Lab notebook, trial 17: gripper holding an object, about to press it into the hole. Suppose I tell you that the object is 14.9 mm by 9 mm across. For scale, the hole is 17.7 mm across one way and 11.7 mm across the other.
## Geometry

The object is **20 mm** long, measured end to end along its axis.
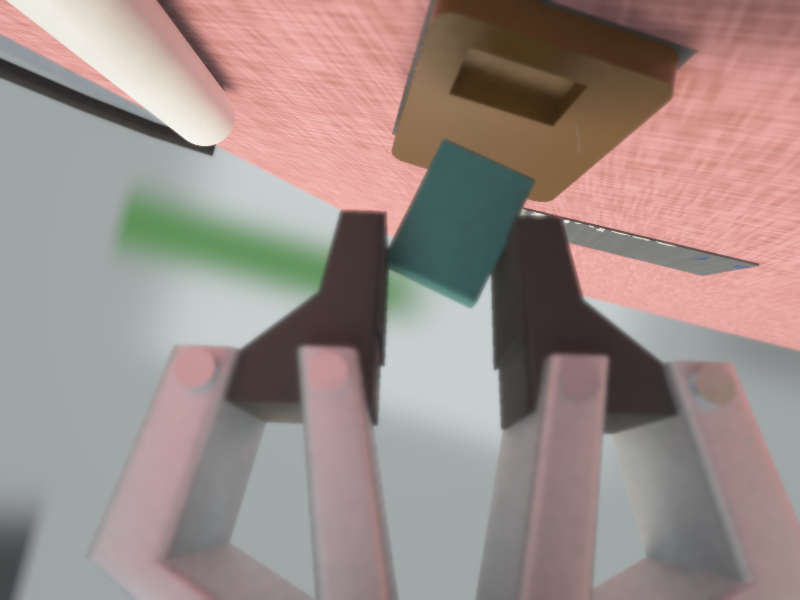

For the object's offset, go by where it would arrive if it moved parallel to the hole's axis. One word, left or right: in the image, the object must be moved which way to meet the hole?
right

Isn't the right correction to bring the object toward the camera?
Yes

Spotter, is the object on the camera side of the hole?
No

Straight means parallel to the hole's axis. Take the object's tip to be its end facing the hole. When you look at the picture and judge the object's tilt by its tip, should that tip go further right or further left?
The tip should go further left.

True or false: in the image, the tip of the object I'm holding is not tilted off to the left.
True

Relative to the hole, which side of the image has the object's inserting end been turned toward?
Right

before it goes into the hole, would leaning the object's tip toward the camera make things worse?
yes

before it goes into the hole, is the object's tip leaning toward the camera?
yes

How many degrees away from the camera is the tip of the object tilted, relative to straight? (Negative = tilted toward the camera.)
-7°

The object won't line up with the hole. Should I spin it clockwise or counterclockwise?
Spin it 10° clockwise.

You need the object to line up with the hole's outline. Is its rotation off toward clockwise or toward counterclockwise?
It's off toward counterclockwise.

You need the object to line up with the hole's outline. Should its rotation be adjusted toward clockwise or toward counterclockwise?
It should be adjusted toward clockwise.
